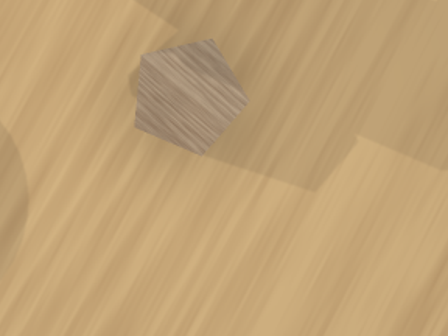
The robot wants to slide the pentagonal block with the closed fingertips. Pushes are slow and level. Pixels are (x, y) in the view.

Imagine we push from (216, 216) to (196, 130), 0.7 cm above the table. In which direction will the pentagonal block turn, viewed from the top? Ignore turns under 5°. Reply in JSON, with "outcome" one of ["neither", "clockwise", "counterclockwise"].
{"outcome": "neither"}
